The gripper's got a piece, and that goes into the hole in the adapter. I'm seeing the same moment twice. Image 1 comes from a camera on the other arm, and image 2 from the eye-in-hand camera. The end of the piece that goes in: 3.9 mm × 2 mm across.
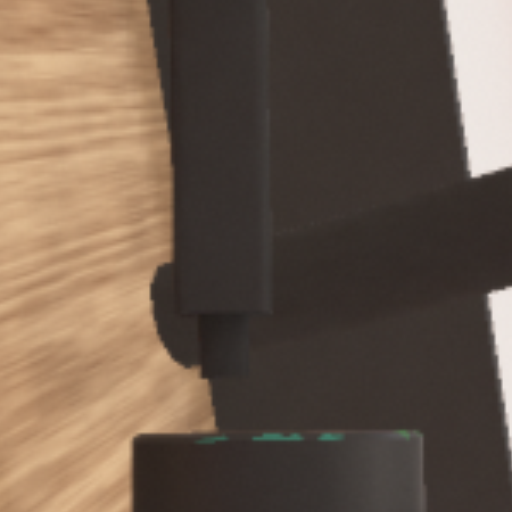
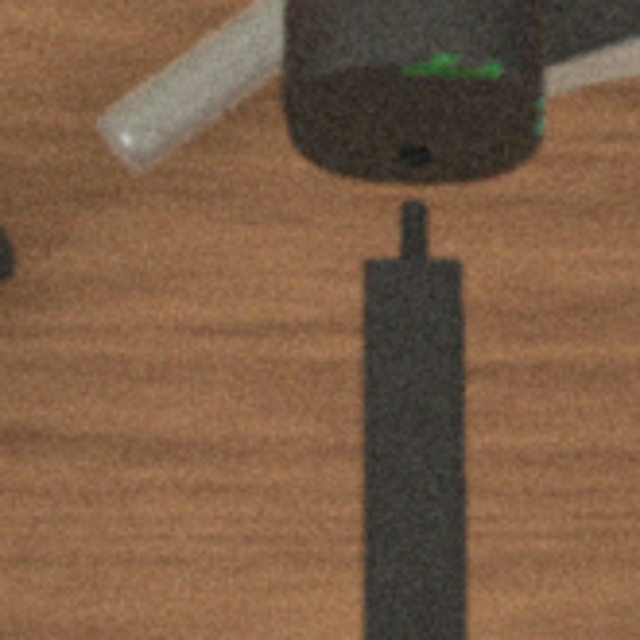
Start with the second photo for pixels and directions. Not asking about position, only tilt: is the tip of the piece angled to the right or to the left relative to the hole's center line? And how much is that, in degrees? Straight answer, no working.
left, 1°
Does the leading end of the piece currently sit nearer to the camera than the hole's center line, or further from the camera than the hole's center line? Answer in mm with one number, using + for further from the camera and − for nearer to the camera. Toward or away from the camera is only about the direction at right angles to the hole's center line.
-1.1
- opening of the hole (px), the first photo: (211, 433)
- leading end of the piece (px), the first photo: (224, 377)
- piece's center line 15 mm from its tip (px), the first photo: (221, 185)
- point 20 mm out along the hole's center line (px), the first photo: (209, 176)
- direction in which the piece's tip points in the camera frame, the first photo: [0.02, 1.00, -0.06]
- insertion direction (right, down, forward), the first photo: [0.01, 1.00, -0.08]
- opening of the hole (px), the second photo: (415, 156)
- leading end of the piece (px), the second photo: (414, 208)
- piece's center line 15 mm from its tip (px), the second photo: (415, 416)
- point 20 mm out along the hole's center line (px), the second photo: (411, 430)
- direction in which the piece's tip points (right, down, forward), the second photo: [-0.01, -0.96, 0.27]
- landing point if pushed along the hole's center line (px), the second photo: (414, 151)
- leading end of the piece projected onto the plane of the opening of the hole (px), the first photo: (225, 433)
